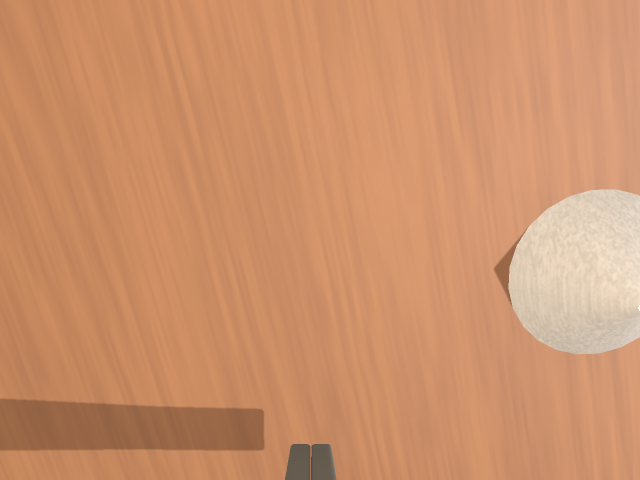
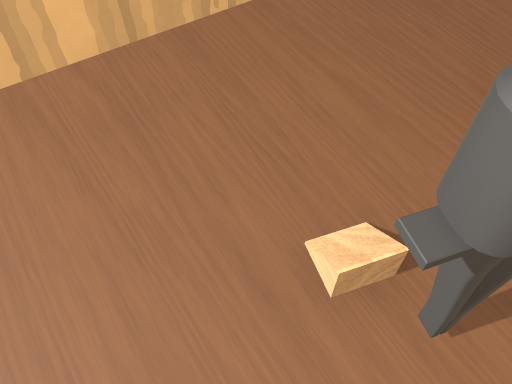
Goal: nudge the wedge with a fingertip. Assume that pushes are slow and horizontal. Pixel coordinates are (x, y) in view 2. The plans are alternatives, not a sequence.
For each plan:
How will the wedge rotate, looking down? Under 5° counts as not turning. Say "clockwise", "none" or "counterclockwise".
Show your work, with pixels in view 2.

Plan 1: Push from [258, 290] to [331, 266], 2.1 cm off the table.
Center of mass: [356, 258]
Looking along the push, its line passes 0.3 cm right of the center of mass.
That leaves almost no lever to turn it.
Answer: none

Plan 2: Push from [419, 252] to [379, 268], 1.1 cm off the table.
Center of mass: [356, 258]
Looking along the push, its line passes 1.2 cm left of the center of mass.
Pushing on the left turns it clockwise.
Answer: clockwise

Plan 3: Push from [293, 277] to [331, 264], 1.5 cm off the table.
Center of mass: [356, 258]
The line of the push goes through the center of mass.
That leaves almost no lever to turn it.
Answer: none
